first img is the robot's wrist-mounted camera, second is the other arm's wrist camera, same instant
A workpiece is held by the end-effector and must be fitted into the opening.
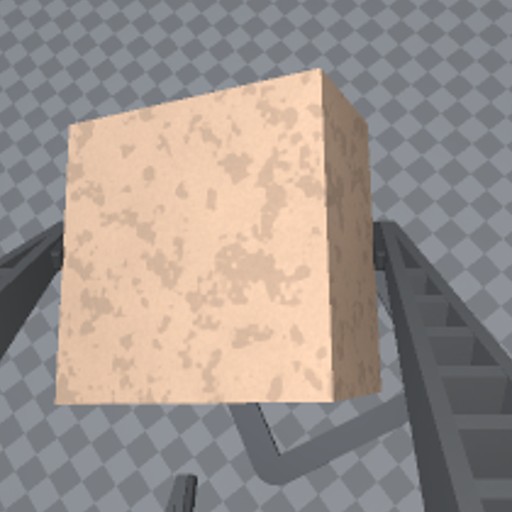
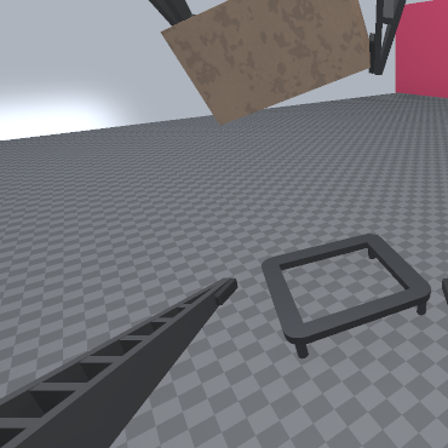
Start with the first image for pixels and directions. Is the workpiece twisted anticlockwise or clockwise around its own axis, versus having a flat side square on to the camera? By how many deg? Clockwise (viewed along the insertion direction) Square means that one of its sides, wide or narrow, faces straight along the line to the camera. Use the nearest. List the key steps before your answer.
Across its bottom, its midline runs from (251, 144) to (254, 394)
Square to the camera, that would run from (289, 144) to (216, 386)
So it's rolled about 20° anticlockwise
Answer: Anticlockwise, 20°
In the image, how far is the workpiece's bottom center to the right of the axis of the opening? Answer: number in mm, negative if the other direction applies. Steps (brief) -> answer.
Bottom at (253, 264), opening at (317, 344)
Gap along the axis ≈ 89.9 mm
Pushed straight in, it lands at (304, 335)
Its miss has a component of 13.0 px to the left
Scale that way ≈ 2.79 px/mm
Offset = 13.0 / 2.79 = 4.7 mm
Answer: -4.7
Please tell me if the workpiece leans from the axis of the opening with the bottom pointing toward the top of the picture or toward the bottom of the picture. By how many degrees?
Up, 7°
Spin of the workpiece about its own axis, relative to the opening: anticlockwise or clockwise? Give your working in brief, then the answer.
Across its bottom, its midline runs from (251, 144) to (254, 394)
Matched to the opening, that would run from (207, 163) to (306, 379)
So it's rolled about 25° clockwise
Answer: Clockwise
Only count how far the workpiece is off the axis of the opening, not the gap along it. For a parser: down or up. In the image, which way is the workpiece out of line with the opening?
up
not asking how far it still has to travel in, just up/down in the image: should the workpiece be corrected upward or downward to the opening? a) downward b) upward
a
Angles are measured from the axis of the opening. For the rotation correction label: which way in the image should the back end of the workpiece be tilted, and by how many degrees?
Right, 16°
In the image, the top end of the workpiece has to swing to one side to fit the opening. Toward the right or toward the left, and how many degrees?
Toward the right, 16°
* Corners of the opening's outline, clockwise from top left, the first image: (216, 310), (352, 244), (425, 381), (278, 455)
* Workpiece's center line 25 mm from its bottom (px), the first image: (186, 244)
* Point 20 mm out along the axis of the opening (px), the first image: (311, 335)
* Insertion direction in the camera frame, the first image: [0.10, 0.31, 0.94]
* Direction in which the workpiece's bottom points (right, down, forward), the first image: [0.38, 0.17, 0.91]
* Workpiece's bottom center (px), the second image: (303, 79)
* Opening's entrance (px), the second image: (340, 275)
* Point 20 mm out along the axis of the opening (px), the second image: (336, 243)
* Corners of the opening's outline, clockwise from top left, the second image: (278, 264), (366, 242), (410, 288), (303, 323)
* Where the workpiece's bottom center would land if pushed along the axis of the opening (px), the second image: (332, 272)
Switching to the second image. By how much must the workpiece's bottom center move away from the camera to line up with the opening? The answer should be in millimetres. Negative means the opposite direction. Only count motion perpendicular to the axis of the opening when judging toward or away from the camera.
-4.3
